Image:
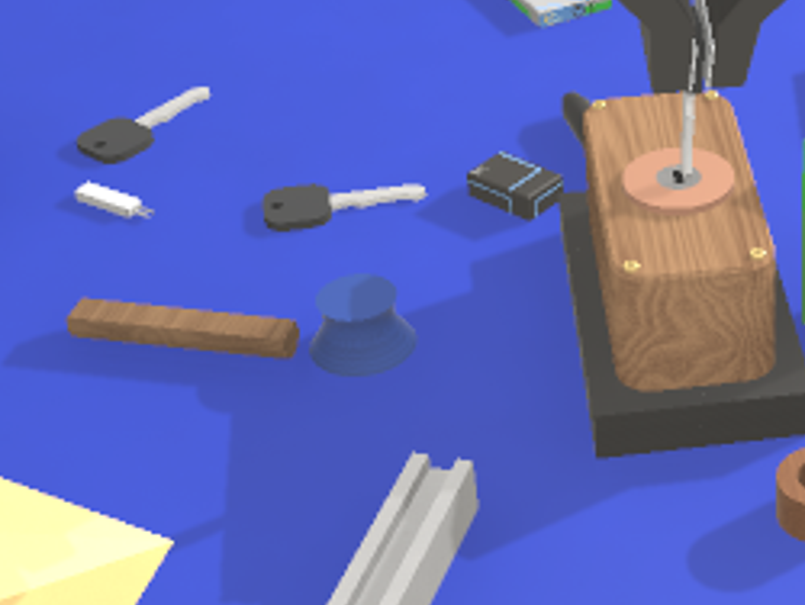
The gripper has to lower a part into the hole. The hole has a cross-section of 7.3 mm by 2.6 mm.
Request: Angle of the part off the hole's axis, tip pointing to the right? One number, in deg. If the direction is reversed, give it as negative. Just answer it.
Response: -3.3
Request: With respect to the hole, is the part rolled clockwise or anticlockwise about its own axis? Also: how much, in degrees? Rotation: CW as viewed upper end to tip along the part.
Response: Unclear from this view: somewhere between 25.0° clockwise and 32.0° anticlockwise. I'd look again from closer, or from another side.
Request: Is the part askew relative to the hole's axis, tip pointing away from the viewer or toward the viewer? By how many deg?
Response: toward, 0.3°
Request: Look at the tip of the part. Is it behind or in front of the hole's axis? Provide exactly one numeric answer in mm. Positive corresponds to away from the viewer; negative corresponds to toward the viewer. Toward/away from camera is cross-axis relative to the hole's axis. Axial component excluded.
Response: -2.0
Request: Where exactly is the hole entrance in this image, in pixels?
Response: (678, 177)
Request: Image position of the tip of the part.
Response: (686, 177)
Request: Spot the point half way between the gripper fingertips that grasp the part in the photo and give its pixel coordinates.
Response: (692, 54)
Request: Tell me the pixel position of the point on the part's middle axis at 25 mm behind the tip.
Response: (689, 100)
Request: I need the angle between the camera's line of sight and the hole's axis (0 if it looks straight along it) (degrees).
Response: 57.2°
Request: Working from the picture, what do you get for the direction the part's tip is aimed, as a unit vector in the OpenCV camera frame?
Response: [-0.08, 0.81, 0.58]
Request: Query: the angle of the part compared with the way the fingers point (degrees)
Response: 26.4°
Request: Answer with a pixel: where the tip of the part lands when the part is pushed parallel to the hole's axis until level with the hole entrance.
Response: (686, 180)
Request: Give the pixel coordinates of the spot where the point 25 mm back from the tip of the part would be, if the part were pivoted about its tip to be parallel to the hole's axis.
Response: (683, 100)
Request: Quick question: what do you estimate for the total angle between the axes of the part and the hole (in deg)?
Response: 3.4°
